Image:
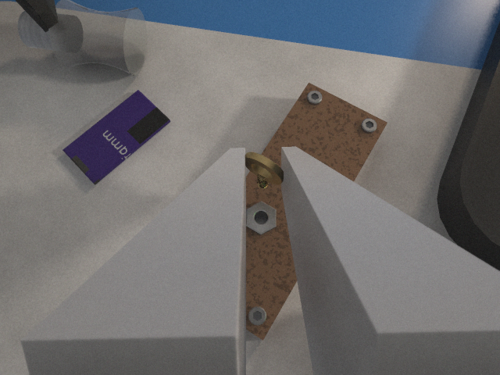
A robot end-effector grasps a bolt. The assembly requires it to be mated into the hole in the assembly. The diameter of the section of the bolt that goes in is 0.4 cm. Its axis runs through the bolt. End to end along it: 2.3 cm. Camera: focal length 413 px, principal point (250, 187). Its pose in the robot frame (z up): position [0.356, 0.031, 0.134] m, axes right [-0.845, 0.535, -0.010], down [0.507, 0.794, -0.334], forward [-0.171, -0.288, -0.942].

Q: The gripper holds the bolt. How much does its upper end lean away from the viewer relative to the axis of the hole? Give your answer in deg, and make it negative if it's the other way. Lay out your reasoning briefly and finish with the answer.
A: If it were straight, the bolt would be seen about 20° from end-on
It's seen about 18° from end-on
Its upper end leans 20 - 18 = 2° toward the viewer, so its lower end points away from the viewer
So: -2

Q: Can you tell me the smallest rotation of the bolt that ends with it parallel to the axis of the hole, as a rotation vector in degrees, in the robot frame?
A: [2, -1, 0]

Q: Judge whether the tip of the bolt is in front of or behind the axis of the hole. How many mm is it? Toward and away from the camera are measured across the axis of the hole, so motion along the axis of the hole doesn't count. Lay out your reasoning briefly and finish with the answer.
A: Lower end at (262, 183), hole at (261, 217)
Gap along the axis ≈ 4.8 mm
Pushed straight in, it lands at (262, 188)
Its miss has a component of 29.0 px away from the viewer
Scale that way ≈ 2.68 px/mm
Offset = 29.0 / 2.68 = 10.8 mm
So: Behind, 10.8 mm

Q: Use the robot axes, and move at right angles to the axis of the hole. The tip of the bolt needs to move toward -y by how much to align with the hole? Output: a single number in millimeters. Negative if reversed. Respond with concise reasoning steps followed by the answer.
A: Move to the right ≈ 0.1 mm, along [-0.81, 0.59, 0.00]
Move away from the viewer ≈ -10.8 mm, along [-0.59, -0.81, 0.00]
y: 0.1 × 0.59 + -10.8 × -0.81 = 8.8 mm
So: -8.8

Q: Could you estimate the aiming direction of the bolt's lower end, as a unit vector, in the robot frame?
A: [-0.02, -0.03, -1.00]
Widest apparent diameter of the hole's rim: 14 px
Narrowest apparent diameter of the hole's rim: 13 px
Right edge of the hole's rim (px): (268, 217)
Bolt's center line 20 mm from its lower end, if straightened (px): (264, 161)
